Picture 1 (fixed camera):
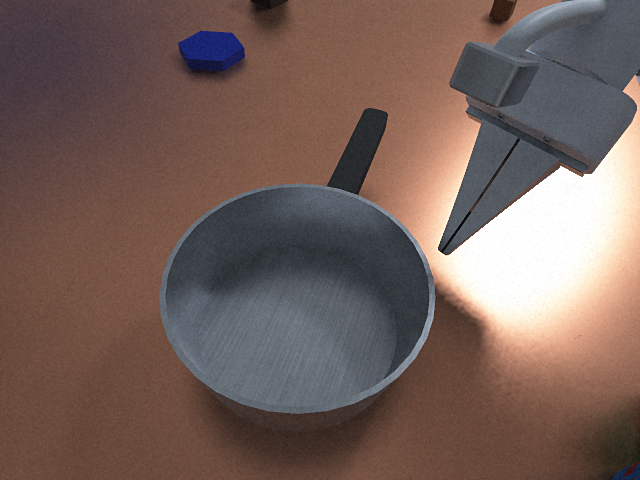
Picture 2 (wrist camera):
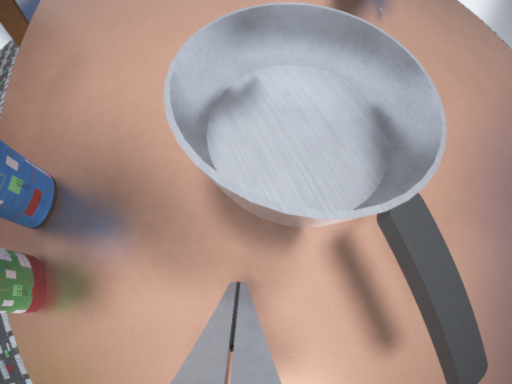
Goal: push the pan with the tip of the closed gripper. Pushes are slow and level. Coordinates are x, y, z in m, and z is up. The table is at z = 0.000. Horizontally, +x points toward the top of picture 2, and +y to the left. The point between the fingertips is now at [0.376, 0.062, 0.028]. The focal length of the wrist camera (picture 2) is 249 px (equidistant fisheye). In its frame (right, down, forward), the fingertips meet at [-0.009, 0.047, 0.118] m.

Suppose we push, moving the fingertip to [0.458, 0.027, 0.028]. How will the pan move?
It slides along with almost no turn.

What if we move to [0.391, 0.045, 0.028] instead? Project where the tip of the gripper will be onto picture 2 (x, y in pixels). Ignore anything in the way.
[273, 257]
